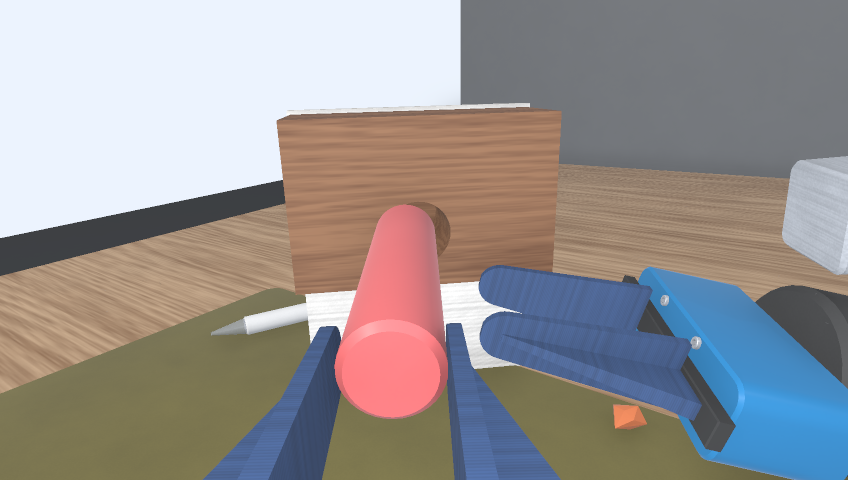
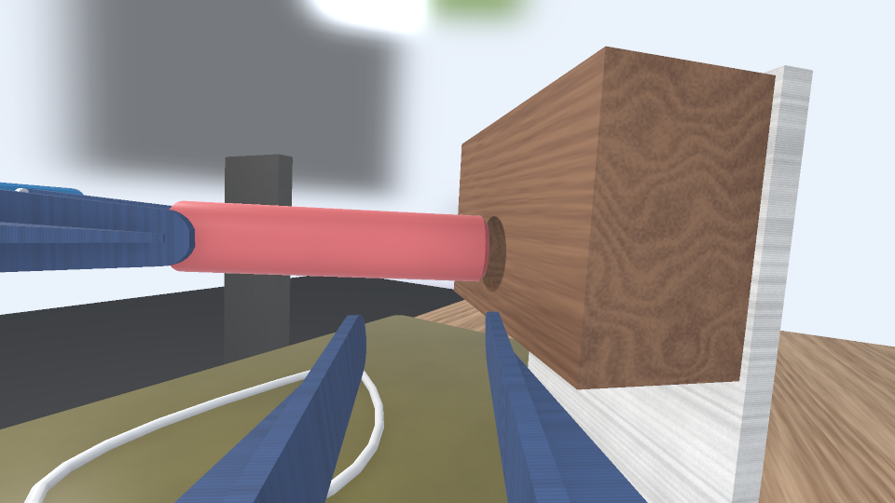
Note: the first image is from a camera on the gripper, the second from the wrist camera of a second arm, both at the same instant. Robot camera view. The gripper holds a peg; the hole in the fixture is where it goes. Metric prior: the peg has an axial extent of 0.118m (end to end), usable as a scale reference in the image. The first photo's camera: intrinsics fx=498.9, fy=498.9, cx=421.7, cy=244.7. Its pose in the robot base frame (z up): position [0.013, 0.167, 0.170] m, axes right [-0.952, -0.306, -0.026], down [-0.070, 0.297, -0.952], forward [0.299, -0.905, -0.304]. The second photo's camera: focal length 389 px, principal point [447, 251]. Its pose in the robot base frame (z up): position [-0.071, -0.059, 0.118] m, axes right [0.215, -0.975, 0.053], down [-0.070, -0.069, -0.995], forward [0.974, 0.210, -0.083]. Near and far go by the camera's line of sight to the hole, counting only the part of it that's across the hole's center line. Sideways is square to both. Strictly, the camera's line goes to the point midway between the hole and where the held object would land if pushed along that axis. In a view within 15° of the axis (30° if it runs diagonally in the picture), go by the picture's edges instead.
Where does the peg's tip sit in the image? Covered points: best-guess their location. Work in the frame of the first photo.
[405, 232]
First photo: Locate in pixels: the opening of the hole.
[418, 233]
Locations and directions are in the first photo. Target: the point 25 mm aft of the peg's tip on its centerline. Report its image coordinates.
[403, 249]
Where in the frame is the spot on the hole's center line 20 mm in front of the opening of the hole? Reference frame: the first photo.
[424, 246]
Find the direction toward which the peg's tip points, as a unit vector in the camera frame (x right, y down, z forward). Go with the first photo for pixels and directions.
[0.00, -0.31, 0.95]
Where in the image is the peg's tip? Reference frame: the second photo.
[483, 248]
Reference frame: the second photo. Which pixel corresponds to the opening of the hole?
[492, 254]
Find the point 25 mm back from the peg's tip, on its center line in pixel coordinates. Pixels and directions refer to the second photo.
[423, 246]
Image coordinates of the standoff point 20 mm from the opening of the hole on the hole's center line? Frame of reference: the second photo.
[443, 252]
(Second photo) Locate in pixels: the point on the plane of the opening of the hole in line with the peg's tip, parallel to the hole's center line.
[487, 249]
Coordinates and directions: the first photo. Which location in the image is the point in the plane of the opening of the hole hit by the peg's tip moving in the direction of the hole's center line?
[405, 231]
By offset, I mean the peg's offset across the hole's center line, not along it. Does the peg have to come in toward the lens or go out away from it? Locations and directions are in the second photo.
in
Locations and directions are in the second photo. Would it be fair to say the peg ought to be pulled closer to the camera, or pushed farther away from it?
pulled
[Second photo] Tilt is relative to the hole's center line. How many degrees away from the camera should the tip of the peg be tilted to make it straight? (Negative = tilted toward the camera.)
7°
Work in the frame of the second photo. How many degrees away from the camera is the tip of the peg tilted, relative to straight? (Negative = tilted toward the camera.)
-7°
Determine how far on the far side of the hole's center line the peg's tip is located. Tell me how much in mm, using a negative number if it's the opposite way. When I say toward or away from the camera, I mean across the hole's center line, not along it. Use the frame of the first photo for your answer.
-3.4
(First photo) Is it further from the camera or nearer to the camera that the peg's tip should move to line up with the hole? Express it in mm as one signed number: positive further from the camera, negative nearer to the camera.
3.4
